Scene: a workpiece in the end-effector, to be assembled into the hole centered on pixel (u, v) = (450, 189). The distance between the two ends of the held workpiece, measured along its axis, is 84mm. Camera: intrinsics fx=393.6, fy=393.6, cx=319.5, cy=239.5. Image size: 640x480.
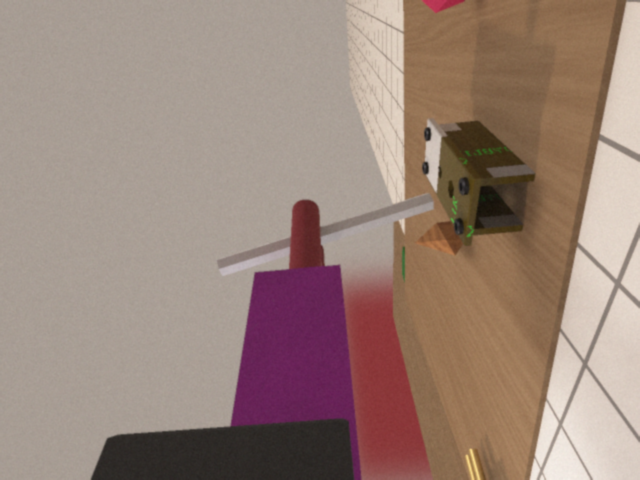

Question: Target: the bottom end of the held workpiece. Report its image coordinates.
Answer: (429, 201)
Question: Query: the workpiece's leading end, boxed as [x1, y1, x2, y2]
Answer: [426, 193, 433, 209]
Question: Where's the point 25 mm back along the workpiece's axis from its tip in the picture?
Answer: (369, 220)
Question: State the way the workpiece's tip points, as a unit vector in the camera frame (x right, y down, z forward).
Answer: [0.95, -0.30, 0.07]
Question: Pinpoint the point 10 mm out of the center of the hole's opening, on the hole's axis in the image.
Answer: (426, 191)
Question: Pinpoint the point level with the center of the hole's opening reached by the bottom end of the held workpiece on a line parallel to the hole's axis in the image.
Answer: (457, 198)
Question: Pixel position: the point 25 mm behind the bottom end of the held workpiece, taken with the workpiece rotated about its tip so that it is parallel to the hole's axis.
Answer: (365, 207)
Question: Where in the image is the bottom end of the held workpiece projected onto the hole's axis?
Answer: (424, 191)
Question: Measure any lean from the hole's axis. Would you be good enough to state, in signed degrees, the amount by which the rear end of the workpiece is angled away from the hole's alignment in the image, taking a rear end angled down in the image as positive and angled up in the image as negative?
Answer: +12°
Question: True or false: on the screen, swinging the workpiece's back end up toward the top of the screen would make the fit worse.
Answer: False
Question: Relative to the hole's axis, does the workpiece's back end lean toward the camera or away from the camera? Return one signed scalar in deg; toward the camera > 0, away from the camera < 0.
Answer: 8
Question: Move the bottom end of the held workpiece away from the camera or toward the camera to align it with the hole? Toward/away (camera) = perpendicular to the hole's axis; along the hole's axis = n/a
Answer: away
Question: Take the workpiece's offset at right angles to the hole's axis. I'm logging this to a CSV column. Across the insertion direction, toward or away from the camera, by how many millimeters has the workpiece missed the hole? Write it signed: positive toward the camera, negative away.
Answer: 7.4
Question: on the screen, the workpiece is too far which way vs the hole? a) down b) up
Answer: a
